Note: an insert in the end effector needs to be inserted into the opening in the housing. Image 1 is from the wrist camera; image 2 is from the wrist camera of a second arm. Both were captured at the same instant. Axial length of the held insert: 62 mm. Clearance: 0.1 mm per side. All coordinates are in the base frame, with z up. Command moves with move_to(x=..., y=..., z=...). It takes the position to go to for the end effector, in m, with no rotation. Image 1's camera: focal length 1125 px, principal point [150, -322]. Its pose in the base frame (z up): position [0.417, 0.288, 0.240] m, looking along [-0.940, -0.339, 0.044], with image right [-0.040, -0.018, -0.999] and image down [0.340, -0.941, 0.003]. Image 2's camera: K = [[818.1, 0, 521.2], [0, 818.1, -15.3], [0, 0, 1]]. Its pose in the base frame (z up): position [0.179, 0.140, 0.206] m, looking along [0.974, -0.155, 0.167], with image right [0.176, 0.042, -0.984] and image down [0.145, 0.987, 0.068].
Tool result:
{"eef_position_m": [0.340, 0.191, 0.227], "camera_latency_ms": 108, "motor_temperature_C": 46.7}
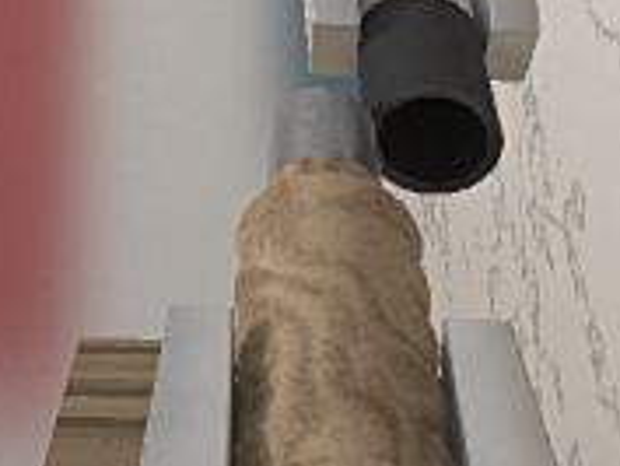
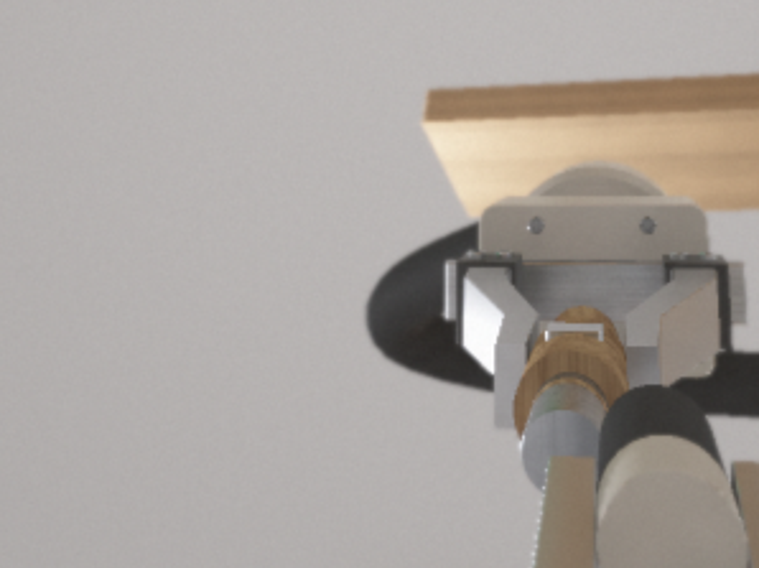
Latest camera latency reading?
108 ms
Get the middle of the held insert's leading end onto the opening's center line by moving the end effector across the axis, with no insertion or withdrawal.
move_to(x=0.341, y=0.190, z=0.213)
